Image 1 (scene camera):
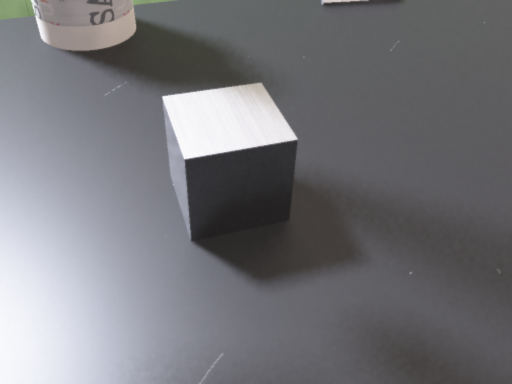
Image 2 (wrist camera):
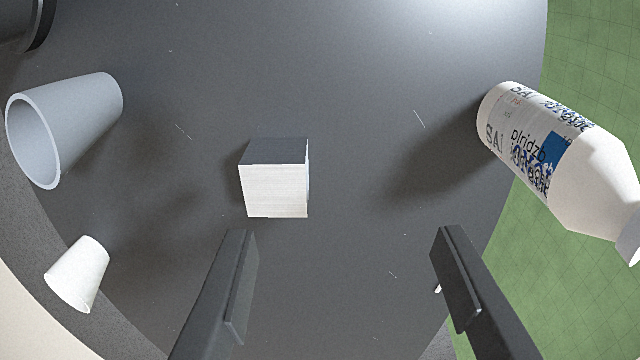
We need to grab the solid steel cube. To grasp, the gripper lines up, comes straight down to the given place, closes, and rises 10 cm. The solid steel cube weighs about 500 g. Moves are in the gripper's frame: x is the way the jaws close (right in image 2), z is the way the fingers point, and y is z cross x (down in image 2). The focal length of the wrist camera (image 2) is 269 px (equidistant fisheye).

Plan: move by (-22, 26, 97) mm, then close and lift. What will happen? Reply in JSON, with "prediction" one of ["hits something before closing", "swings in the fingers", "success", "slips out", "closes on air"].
{"prediction": "hits something before closing"}

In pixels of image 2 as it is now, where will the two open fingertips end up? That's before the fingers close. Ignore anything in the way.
(257, 169) and (348, 168)

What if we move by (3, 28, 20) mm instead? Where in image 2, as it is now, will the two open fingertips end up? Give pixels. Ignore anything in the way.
(279, 255) and (412, 251)

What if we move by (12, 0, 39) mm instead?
(296, 184) and (429, 183)

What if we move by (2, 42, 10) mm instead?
(278, 288) and (408, 284)

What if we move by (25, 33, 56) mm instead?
(324, 214) and (428, 212)

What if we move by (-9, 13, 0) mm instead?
(240, 266) and (403, 265)

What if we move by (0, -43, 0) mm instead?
(235, 131) and (465, 133)

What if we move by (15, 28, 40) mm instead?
(305, 227) and (422, 224)

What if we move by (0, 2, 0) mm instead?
(257, 249) and (431, 245)
